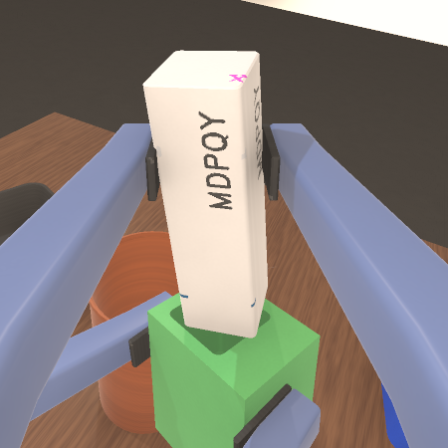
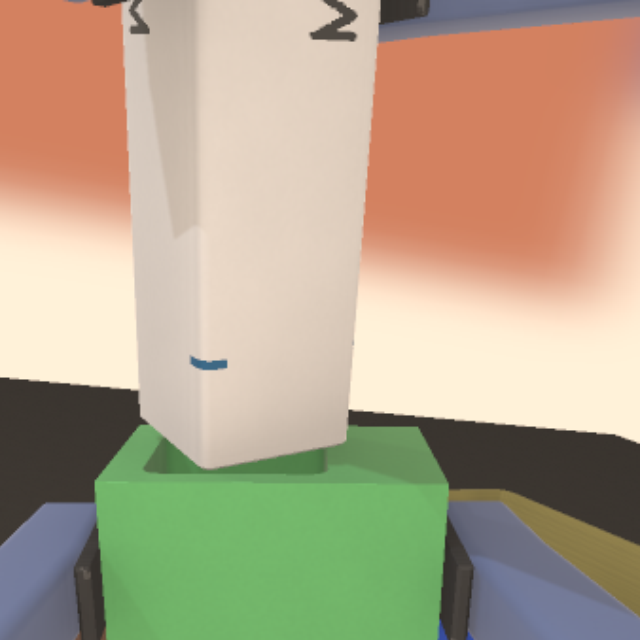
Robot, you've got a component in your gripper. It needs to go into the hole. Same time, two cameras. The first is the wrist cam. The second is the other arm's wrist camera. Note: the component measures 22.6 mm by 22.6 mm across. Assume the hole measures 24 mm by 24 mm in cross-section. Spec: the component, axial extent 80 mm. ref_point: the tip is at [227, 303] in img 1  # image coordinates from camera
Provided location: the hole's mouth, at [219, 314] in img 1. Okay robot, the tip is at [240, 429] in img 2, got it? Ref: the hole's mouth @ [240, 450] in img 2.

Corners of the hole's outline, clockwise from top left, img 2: [167, 431], [324, 432], [328, 474], [139, 473]
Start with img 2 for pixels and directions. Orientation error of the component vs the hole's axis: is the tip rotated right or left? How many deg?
Left, 2°
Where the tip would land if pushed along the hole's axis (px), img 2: [240, 444]
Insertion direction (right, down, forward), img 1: [0.00, 0.92, 0.39]
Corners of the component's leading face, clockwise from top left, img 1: [205, 274], [267, 283], [254, 338], [185, 325]
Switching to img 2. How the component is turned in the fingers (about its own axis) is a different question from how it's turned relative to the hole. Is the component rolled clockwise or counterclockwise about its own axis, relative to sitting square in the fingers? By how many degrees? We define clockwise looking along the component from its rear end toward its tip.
Clockwise, 16°
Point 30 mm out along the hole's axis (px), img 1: [220, 234]
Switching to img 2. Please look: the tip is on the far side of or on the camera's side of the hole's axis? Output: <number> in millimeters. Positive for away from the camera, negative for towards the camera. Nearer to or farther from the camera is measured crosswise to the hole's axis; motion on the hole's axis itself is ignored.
3.6
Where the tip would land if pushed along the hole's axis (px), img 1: [227, 309]
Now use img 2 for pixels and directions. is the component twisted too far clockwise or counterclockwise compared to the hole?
counterclockwise
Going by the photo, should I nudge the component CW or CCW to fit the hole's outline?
Nudge it 31° CW.
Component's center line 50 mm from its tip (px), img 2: [246, 18]
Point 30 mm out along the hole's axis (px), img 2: [236, 221]
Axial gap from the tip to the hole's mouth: 2.2 mm
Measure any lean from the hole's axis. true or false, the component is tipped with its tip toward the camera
false
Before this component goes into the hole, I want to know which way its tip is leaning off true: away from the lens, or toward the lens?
Away from the lens
